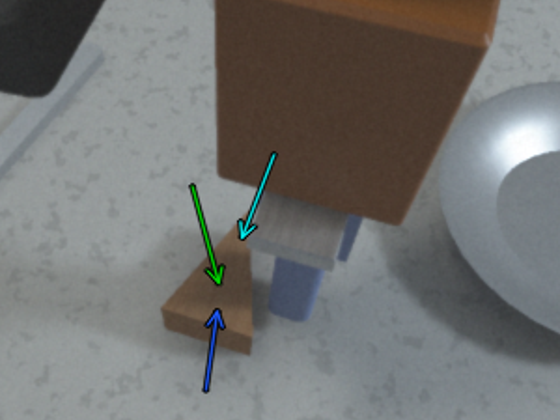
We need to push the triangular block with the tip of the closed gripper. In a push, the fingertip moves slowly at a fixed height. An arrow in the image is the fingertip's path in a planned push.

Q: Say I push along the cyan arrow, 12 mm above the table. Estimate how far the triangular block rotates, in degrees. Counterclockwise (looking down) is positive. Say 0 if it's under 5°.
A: 0
